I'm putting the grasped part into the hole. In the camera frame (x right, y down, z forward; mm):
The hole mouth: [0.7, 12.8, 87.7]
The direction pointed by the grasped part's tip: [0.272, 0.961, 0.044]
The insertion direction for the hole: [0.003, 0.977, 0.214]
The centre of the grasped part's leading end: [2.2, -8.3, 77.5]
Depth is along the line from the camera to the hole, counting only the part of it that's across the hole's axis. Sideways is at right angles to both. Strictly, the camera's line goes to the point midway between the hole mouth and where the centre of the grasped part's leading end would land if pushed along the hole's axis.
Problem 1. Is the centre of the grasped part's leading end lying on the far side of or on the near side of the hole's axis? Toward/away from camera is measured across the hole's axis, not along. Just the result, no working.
near side
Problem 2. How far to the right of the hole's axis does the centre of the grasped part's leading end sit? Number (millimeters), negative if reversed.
2
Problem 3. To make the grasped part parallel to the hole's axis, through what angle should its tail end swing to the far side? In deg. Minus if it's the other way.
-9
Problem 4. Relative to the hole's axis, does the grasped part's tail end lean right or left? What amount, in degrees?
16 degrees left
